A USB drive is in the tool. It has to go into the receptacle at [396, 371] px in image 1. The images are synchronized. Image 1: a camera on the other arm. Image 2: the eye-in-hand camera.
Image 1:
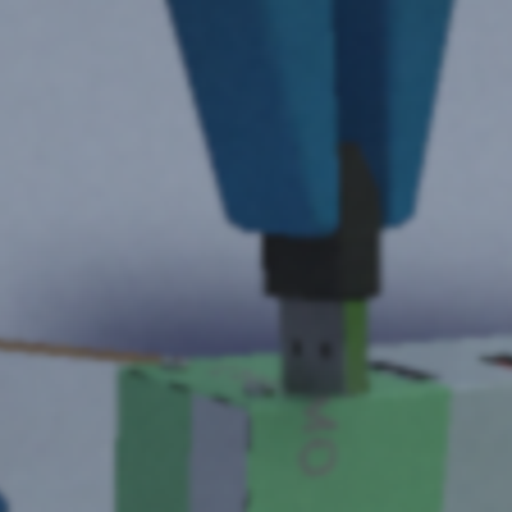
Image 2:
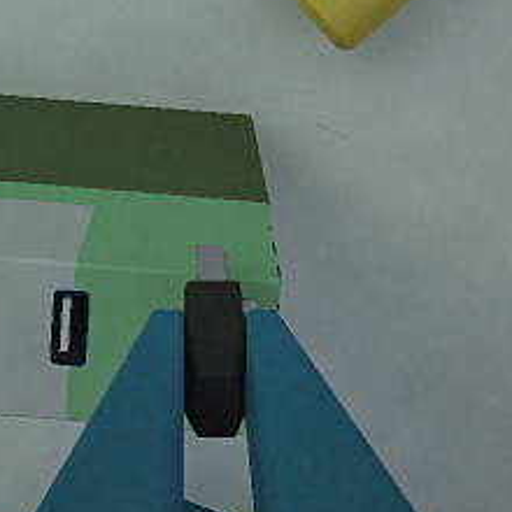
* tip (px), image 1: (325, 393)
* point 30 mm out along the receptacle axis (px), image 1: (412, 147)
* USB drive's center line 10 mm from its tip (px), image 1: (322, 313)
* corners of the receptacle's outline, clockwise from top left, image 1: (355, 364), (380, 362), (439, 378), (413, 380)
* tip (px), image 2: (210, 276)
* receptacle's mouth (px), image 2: (69, 328)
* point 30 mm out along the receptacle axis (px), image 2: (34, 444)
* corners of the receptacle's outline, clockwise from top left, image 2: (57, 293), (86, 295), (81, 362), (53, 360)
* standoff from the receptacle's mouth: 0.8 mm
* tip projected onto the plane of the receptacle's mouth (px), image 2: (210, 274)
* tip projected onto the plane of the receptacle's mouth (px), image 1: (324, 399)
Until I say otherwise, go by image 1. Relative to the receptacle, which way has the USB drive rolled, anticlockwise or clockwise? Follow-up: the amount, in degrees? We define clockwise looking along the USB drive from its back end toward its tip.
4 deg anticlockwise
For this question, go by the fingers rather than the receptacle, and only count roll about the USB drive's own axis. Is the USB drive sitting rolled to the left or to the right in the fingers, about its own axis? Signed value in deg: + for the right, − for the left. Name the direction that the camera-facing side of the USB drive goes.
0
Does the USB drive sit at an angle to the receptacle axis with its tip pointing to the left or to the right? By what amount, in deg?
5 deg right
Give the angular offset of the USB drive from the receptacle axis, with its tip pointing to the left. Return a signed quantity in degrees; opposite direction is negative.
-5
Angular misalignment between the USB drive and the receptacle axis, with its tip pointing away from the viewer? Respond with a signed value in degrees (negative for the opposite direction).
-3
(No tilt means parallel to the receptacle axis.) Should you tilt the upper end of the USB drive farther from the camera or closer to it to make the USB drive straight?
closer
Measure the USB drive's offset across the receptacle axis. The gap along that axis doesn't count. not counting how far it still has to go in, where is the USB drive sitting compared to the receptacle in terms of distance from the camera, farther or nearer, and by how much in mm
nearer, 24.1 mm
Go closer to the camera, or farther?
Farther.
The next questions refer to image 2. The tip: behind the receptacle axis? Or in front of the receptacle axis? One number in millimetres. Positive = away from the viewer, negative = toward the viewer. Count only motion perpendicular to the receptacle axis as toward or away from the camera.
-13.4
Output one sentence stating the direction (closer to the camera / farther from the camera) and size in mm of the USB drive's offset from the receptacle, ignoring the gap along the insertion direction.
The USB drive is 13.4 mm closer to the camera.
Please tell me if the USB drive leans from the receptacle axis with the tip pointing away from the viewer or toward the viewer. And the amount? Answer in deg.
6 deg toward
